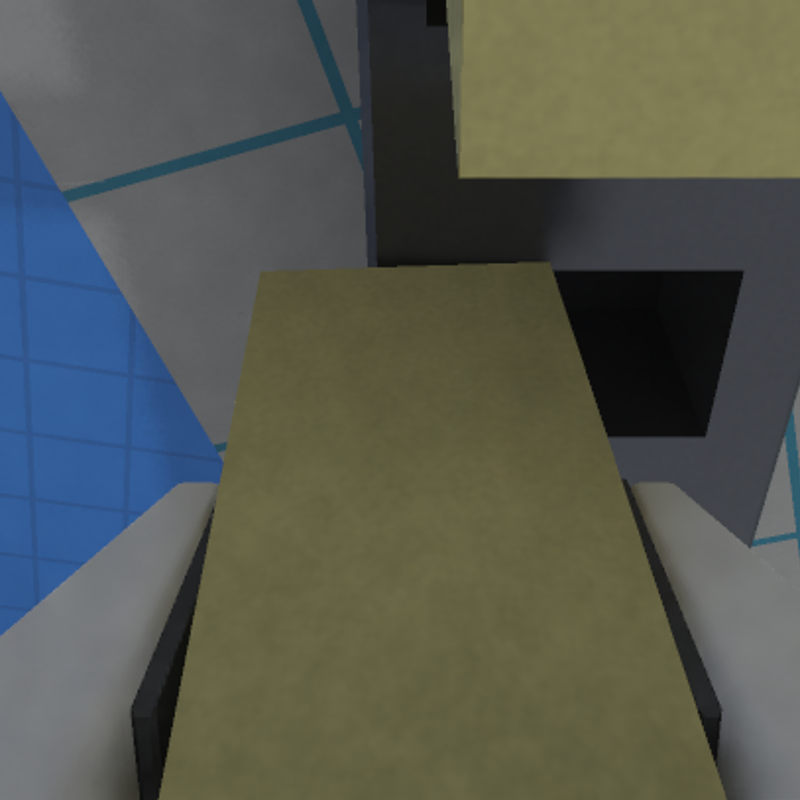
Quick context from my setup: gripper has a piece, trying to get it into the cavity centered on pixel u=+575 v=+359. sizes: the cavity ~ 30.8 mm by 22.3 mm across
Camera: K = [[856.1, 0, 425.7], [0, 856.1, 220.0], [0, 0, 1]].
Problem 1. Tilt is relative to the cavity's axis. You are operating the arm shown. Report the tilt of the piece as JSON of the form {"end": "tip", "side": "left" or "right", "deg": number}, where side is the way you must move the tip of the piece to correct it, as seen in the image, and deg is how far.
{"end": "tip", "side": "right", "deg": 3}
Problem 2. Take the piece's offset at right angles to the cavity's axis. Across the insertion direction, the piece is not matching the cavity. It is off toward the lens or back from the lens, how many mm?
Toward the lens, 4.8 mm.
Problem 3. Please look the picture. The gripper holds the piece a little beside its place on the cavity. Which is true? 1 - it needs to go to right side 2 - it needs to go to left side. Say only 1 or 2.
1
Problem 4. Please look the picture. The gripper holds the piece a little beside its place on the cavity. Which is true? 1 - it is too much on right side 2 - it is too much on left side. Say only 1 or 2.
2
